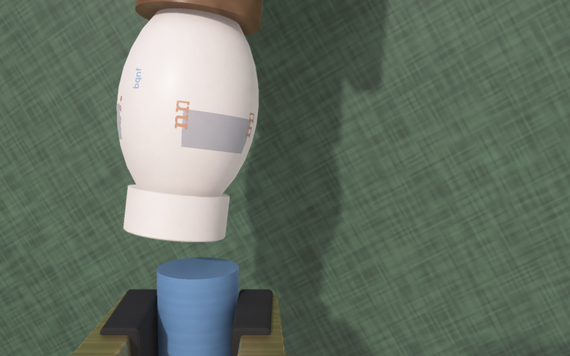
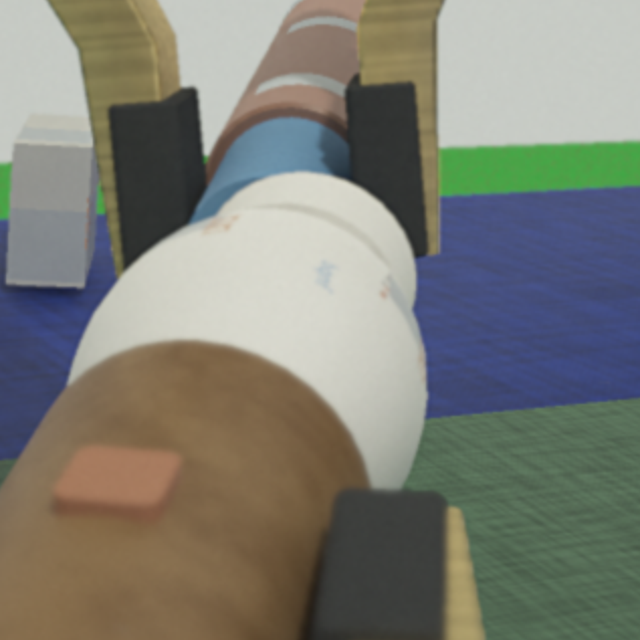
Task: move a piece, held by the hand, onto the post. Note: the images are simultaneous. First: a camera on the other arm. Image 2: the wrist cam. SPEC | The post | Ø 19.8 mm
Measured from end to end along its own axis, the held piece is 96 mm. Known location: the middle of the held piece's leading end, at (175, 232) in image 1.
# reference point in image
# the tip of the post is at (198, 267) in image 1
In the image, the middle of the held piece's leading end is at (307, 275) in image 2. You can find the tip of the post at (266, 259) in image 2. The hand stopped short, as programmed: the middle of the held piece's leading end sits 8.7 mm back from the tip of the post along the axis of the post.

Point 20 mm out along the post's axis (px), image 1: (197, 186)
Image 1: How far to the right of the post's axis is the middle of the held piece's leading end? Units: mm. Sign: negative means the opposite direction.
-5.5
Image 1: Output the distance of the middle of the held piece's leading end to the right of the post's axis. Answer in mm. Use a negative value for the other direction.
-5.5
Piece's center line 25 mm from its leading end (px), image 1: (186, 130)
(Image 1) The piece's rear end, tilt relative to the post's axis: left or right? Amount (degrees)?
7° right
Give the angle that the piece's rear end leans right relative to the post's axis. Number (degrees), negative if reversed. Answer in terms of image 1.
7
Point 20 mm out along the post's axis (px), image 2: (247, 314)
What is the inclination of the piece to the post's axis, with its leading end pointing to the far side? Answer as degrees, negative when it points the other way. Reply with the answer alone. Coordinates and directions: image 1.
-3
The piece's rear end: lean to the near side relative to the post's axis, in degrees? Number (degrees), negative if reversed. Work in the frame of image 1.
-3
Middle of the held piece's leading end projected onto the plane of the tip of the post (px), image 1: (175, 267)
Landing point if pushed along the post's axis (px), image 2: (313, 253)
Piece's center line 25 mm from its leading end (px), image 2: (262, 370)
